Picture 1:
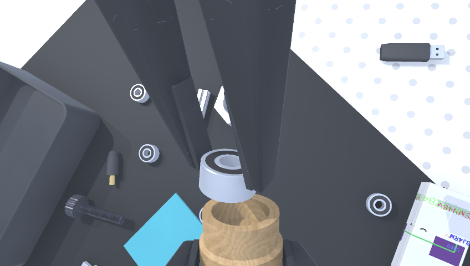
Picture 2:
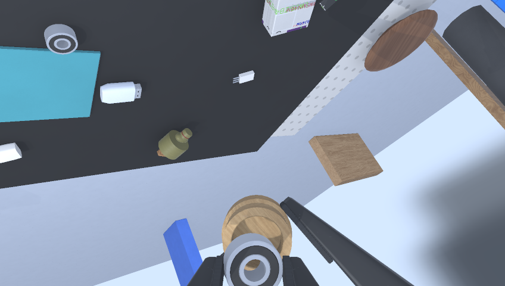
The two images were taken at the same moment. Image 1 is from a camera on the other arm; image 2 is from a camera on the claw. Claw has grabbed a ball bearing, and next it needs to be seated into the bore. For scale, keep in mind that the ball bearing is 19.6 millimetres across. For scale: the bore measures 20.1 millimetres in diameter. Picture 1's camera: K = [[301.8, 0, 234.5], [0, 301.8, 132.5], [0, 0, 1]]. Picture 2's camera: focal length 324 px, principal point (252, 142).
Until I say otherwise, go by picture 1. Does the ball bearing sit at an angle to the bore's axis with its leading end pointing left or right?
Left
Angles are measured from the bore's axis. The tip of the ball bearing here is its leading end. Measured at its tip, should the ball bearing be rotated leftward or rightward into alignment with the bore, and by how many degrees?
Rightward, 7°
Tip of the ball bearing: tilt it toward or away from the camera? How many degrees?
Toward, 7°
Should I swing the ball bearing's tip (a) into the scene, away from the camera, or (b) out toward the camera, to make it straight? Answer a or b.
b
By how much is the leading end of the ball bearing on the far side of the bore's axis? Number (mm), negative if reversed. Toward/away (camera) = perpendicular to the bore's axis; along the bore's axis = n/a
-0.9
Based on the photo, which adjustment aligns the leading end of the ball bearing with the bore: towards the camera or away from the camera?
Away
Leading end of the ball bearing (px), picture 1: (227, 185)
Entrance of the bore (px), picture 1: (240, 209)
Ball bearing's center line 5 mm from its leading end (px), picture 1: (229, 173)
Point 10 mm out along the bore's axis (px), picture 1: (240, 183)
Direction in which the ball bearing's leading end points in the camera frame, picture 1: [-0.11, 0.92, 0.37]
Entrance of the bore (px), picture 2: (257, 242)
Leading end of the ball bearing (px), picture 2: (250, 260)
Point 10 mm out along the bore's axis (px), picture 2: (257, 250)
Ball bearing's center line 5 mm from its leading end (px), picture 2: (252, 265)
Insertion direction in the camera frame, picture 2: [0.00, 0.01, 1.00]
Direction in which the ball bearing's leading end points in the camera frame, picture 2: [-0.17, -0.01, 0.99]
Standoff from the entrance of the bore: 9.6 mm
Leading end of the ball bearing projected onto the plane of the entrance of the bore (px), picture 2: (250, 251)
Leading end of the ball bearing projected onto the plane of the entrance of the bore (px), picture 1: (228, 211)
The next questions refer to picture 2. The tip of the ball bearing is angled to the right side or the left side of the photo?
It is angled to the left side.
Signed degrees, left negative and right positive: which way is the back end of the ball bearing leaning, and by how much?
+10°
